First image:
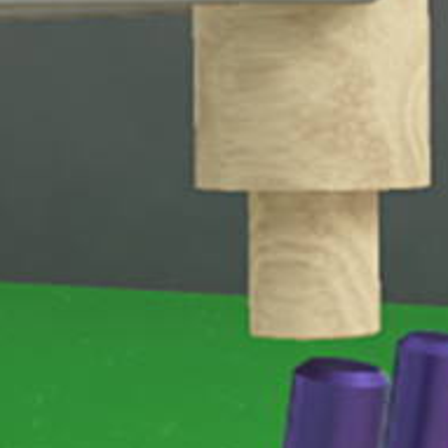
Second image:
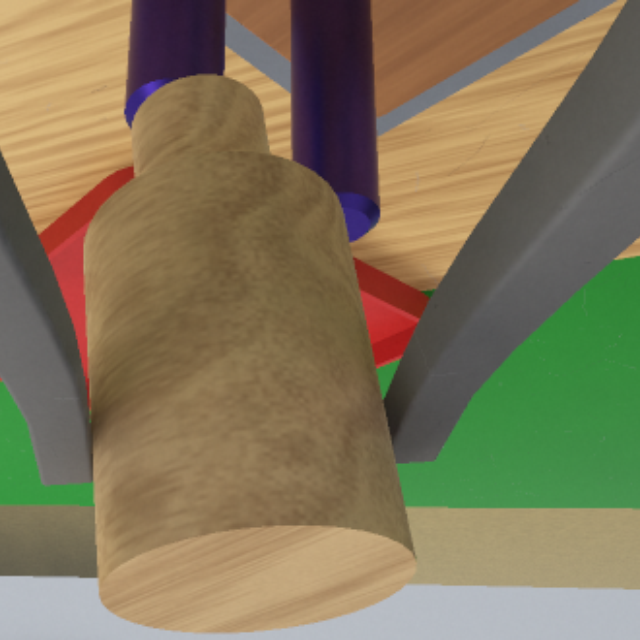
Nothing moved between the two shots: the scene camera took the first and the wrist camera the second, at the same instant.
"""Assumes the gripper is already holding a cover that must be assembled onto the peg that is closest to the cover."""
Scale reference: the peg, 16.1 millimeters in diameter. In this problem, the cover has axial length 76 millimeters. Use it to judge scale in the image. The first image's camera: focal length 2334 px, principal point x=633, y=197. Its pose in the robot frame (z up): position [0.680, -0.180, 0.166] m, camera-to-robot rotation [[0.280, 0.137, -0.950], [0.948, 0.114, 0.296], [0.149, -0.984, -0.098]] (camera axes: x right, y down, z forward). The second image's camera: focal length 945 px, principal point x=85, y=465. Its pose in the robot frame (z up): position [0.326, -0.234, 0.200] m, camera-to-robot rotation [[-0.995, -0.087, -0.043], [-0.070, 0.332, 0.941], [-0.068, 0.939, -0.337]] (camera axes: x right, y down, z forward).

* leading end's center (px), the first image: x=314, y=331
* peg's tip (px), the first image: x=343, y=364
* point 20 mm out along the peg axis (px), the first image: x=360, y=243
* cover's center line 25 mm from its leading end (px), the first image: x=313, y=178
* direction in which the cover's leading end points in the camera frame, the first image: [0.01, 1.00, 0.04]
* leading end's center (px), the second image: x=197, y=127
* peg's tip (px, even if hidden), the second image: x=173, y=123
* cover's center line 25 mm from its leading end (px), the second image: x=212, y=253
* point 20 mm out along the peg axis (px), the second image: x=168, y=228
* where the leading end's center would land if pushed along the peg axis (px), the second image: x=197, y=104
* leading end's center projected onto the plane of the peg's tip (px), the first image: x=311, y=357

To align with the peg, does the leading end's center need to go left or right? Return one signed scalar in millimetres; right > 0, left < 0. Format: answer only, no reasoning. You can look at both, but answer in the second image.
-3.8

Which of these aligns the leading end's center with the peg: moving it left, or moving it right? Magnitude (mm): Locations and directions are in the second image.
3.8 mm left

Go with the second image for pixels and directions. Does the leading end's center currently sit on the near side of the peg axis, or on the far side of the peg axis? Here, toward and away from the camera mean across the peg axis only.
near side

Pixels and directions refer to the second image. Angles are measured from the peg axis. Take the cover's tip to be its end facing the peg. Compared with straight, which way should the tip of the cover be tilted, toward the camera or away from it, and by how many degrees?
Toward the camera, 7°

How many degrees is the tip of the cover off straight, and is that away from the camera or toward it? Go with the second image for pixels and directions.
7°, away from the camera

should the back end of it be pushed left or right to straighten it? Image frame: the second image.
left

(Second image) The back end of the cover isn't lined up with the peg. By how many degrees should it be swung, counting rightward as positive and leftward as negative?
-7°

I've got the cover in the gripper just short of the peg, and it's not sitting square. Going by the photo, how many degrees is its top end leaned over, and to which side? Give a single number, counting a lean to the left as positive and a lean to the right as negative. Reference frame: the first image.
8°

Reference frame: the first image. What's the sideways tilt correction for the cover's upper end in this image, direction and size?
Right, 8°
